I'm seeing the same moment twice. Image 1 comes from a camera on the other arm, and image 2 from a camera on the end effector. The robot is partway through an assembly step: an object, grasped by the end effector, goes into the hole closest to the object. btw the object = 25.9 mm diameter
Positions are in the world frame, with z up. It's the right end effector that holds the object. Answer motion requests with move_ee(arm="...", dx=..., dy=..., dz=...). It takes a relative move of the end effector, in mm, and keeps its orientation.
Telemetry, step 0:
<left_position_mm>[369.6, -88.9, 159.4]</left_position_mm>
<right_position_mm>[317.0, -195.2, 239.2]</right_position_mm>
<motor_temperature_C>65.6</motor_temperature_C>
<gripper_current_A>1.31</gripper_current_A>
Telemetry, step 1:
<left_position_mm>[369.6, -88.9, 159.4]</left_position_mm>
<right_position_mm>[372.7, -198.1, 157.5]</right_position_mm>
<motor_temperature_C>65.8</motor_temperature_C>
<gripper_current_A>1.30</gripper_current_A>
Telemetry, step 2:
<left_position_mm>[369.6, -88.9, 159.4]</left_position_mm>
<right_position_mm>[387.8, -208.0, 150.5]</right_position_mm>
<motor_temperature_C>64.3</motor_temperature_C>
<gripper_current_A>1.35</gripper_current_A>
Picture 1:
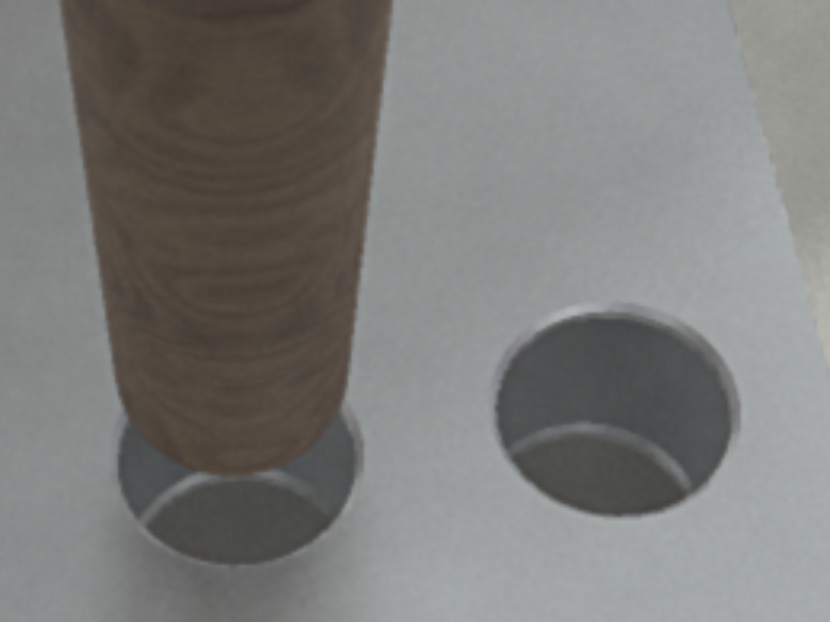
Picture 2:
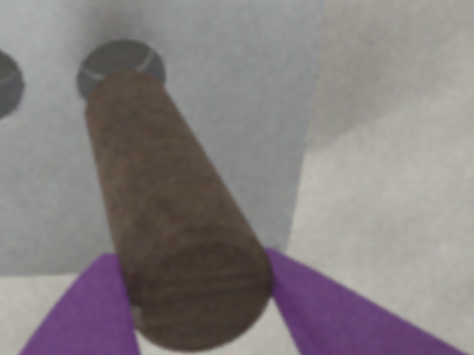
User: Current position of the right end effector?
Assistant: [387.8, -208.0, 150.5]
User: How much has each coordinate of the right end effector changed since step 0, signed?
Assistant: [70.8, -12.8, -88.7]
